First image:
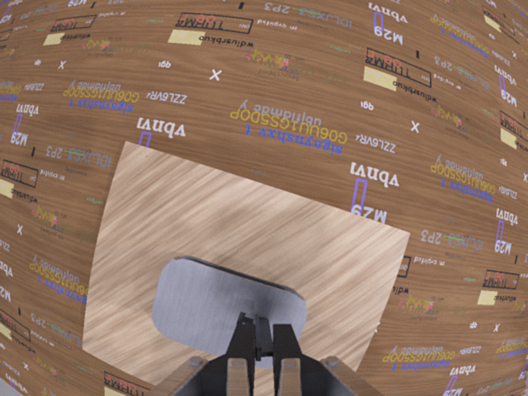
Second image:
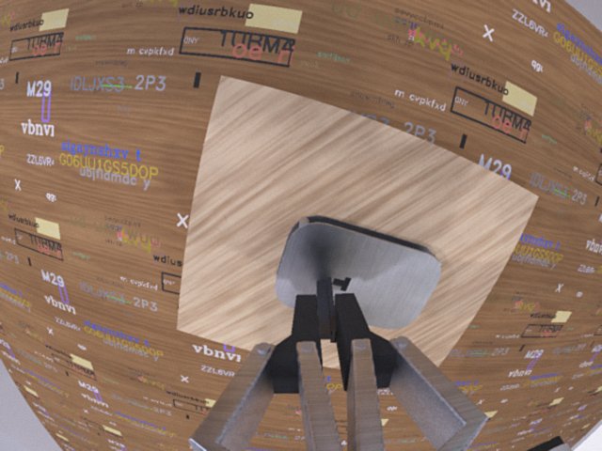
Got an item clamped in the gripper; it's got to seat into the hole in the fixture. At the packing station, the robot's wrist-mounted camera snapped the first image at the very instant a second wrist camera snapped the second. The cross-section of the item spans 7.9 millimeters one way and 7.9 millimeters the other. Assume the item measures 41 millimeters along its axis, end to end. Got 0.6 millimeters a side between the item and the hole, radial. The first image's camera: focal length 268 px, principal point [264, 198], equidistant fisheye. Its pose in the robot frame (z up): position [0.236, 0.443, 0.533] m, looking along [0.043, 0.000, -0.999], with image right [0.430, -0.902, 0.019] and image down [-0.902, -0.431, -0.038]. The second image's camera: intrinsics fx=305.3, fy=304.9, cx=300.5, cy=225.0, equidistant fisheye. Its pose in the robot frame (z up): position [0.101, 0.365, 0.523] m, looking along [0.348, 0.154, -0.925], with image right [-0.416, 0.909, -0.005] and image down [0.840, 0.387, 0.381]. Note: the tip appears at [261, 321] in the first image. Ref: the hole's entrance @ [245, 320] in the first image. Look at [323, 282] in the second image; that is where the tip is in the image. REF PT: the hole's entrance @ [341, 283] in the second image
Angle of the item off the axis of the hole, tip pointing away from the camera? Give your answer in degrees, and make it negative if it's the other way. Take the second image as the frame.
-2

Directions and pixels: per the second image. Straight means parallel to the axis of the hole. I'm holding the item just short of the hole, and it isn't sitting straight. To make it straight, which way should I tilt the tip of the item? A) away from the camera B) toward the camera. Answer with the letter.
A

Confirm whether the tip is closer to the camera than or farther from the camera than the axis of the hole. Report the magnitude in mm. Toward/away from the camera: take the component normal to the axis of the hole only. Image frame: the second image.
2.2 mm closer

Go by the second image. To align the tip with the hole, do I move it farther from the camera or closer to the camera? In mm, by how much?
2.2 mm farther

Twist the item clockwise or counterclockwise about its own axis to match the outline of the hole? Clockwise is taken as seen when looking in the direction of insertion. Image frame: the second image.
clockwise

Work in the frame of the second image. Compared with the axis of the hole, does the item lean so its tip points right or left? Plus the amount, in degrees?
2° right

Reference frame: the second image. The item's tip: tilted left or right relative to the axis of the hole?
right

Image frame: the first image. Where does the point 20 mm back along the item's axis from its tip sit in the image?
[263, 335]

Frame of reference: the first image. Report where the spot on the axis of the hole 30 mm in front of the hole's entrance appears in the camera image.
[242, 344]

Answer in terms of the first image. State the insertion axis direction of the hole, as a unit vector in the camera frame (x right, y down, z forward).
[-0.02, 0.04, 1.00]

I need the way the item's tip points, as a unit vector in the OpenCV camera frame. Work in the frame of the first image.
[-0.04, 0.08, 1.00]

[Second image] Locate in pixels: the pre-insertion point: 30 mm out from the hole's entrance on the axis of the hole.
[347, 318]

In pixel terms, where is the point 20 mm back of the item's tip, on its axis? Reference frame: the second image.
[325, 306]

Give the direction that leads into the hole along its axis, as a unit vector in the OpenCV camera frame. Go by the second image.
[0.01, -0.38, 0.92]

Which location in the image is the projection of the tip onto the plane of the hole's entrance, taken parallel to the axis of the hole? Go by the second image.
[323, 282]

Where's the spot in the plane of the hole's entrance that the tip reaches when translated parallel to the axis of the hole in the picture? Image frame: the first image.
[261, 321]

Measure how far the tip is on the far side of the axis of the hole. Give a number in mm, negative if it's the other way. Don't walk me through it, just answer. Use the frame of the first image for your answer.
+0.3
